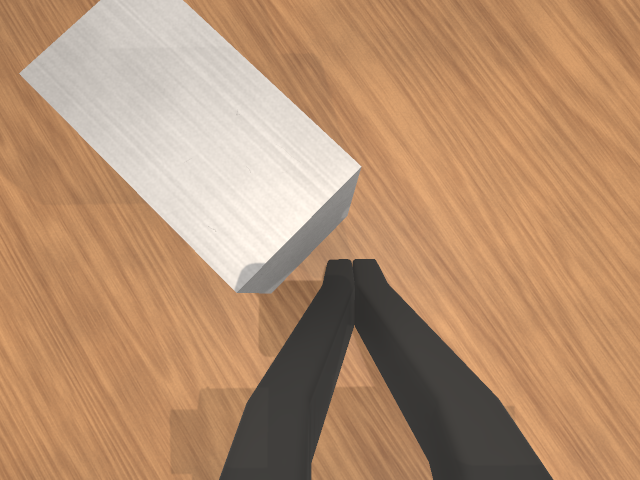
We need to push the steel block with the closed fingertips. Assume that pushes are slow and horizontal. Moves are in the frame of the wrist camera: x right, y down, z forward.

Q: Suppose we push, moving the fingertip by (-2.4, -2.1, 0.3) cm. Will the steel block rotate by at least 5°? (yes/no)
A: no

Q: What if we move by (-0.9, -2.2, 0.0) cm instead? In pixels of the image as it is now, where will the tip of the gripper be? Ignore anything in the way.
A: (327, 221)

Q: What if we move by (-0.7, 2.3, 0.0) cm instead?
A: (333, 343)
